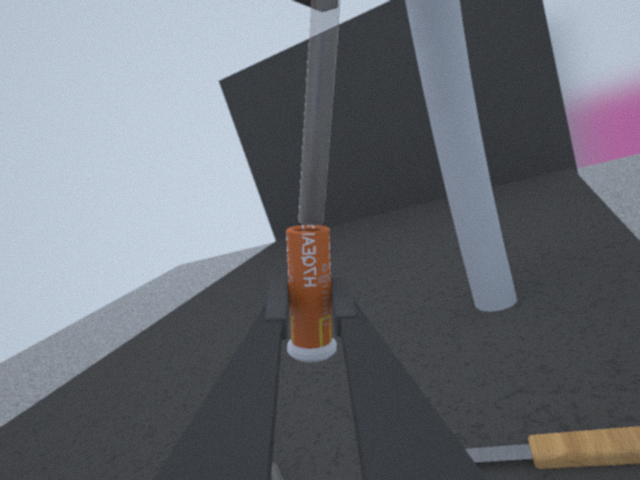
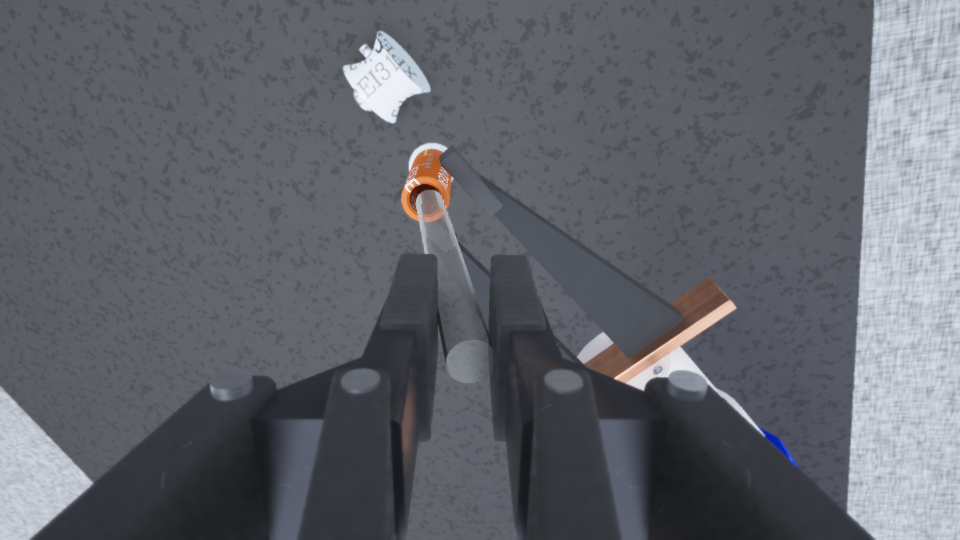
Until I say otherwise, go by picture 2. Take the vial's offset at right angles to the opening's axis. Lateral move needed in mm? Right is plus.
-1.5 mm
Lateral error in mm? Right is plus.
1.5 mm
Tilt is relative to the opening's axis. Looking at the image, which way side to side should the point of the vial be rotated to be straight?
Right
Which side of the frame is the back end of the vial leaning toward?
Right
